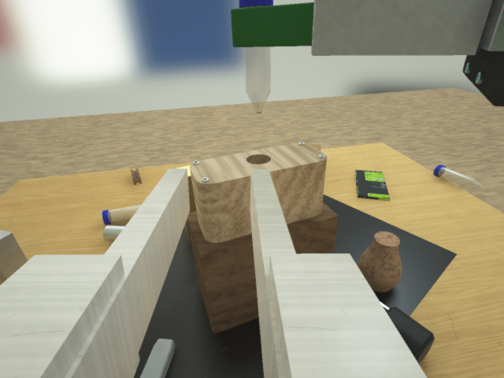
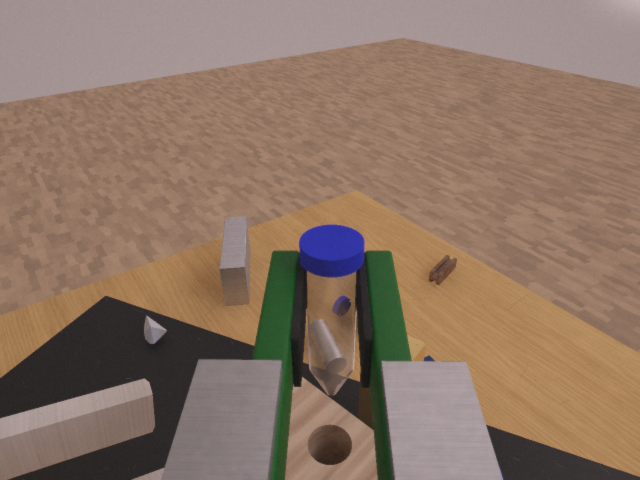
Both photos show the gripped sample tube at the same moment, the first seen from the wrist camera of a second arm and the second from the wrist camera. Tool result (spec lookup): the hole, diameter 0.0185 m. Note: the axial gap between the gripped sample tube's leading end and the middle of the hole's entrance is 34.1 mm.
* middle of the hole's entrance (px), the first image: x=258, y=159
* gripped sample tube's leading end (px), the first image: x=258, y=112
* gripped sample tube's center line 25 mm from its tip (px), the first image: x=257, y=73
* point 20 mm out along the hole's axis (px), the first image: x=257, y=132
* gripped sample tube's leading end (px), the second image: x=331, y=391
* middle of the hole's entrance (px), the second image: x=329, y=444
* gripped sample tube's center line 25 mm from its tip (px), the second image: x=331, y=342
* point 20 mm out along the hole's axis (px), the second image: x=329, y=413
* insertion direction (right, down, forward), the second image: [0.01, 0.84, 0.55]
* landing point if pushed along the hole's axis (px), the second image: x=331, y=446
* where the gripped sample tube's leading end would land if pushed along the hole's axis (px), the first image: x=260, y=159
